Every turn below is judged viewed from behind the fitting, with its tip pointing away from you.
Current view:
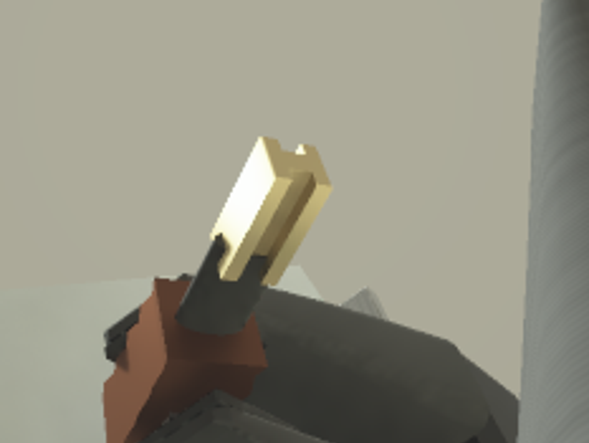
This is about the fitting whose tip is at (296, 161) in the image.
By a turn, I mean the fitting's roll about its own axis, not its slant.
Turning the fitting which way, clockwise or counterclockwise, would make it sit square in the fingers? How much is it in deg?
6° clockwise
